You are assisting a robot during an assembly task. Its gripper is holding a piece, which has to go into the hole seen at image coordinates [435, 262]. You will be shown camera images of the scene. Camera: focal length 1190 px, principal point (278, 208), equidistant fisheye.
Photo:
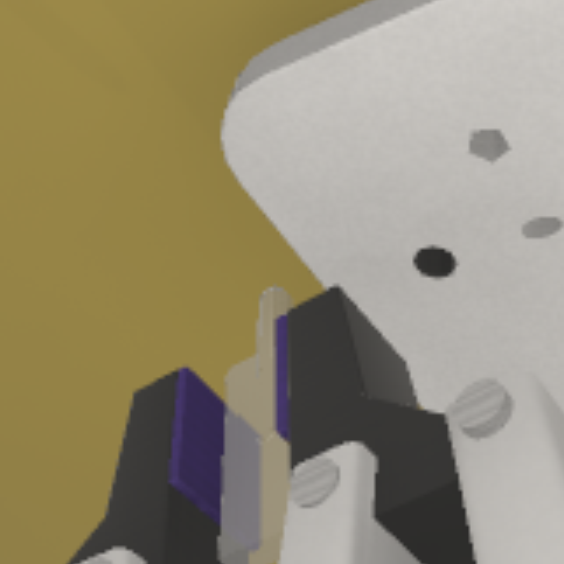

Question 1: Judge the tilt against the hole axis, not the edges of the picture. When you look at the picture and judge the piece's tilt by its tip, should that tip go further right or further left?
The tip should go further right.
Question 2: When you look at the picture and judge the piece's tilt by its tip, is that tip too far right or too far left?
The tip is too far left.
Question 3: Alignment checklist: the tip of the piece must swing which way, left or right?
right
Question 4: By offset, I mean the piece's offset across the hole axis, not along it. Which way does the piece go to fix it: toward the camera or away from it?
Toward the camera, 9.0 mm.
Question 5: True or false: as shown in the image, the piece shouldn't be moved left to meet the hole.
True
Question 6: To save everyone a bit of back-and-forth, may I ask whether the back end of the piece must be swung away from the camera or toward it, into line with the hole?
Away
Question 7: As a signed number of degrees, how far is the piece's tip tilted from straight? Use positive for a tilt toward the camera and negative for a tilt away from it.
-8°
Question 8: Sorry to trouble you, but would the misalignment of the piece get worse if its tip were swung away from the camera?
Yes
